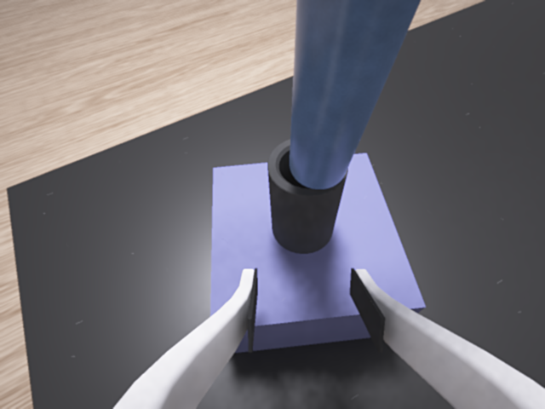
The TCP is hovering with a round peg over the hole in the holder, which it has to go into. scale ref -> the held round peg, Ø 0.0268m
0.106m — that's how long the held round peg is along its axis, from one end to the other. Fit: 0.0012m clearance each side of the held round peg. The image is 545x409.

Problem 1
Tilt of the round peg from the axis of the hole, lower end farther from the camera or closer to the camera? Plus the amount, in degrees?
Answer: 15 deg farther
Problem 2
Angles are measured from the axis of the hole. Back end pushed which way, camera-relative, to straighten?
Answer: Away from the camera.
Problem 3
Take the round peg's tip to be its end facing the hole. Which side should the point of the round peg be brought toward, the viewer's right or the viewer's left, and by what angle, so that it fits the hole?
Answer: The viewer's right, 2°
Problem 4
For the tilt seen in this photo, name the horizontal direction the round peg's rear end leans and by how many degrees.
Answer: Right, 2°
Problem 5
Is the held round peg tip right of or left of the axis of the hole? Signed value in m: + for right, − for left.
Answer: 0.0051
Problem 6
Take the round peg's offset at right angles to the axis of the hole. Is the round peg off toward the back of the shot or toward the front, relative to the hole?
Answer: Toward the front
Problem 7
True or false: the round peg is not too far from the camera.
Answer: True
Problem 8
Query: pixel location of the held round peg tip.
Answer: (318, 162)
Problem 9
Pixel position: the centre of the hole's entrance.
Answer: (307, 163)
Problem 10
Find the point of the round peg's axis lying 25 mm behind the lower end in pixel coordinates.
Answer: (325, 132)
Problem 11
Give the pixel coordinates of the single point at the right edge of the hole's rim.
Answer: (336, 166)
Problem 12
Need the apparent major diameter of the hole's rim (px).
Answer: 58
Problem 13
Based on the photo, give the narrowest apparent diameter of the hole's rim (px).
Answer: 43
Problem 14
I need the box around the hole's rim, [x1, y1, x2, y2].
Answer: [278, 143, 336, 186]
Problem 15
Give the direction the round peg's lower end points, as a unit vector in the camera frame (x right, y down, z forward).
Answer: [0.03, 0.35, 0.94]
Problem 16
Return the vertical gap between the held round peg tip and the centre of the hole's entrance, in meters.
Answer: 0.0093
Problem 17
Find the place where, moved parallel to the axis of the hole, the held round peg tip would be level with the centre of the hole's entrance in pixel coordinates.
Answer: (316, 175)
